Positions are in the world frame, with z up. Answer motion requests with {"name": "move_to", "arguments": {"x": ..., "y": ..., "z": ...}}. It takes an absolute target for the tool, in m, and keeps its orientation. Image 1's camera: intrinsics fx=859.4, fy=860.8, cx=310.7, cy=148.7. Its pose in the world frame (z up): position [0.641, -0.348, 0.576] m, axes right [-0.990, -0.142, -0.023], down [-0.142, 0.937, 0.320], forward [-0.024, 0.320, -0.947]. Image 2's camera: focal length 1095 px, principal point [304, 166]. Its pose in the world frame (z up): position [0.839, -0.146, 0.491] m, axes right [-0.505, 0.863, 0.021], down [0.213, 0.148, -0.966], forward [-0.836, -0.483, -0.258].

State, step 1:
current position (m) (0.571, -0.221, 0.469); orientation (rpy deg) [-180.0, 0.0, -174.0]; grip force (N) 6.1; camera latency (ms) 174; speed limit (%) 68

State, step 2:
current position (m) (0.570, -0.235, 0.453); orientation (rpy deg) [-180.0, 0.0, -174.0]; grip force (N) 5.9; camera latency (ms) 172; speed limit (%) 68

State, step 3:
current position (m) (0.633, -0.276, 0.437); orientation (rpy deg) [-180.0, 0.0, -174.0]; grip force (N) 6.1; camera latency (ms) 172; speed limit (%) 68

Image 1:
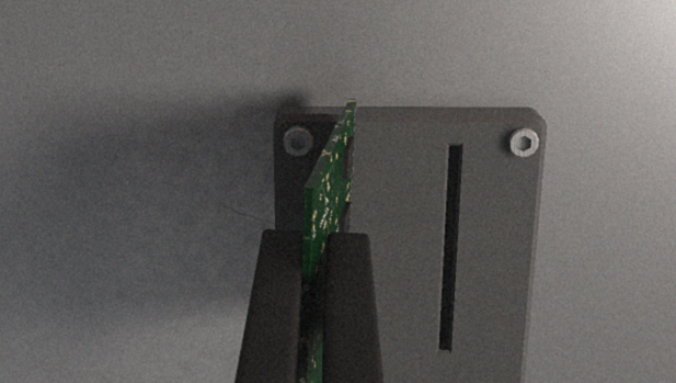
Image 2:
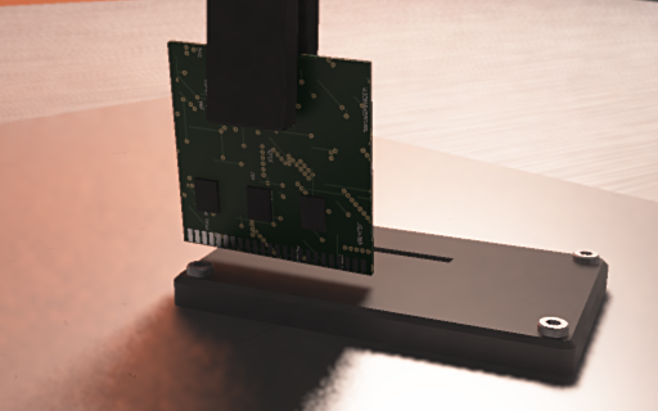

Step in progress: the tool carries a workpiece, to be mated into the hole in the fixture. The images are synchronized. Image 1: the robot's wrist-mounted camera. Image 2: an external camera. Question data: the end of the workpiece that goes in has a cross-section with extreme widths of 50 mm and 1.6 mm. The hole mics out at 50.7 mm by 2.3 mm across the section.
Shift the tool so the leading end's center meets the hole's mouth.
{"name": "move_to", "arguments": {"x": 0.608, "y": -0.268, "z": 0.434}}

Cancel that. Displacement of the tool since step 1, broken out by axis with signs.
(0.062, -0.055, -0.032)

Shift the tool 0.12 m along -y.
{"name": "move_to", "arguments": {"x": 0.633, "y": -0.396, "z": 0.437}}
